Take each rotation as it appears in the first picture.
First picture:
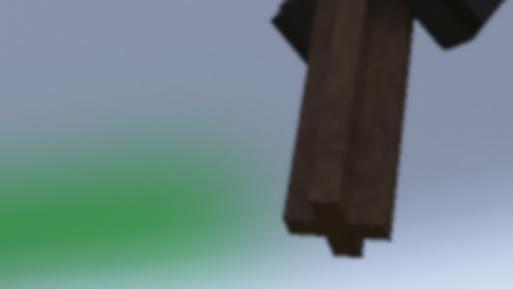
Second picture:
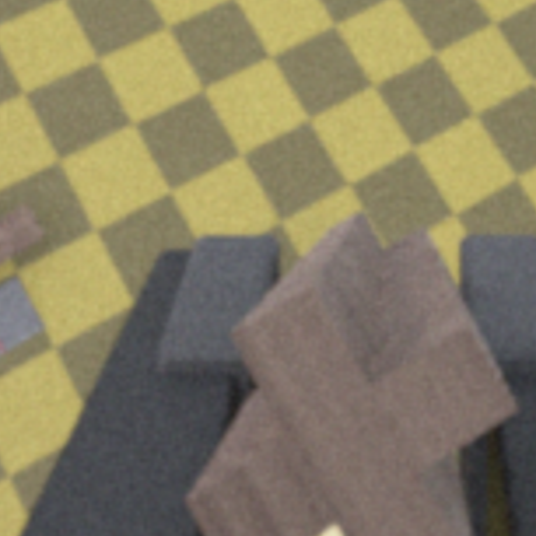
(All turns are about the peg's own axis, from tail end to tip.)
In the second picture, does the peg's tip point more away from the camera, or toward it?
away
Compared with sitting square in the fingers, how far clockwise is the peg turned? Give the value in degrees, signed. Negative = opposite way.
31
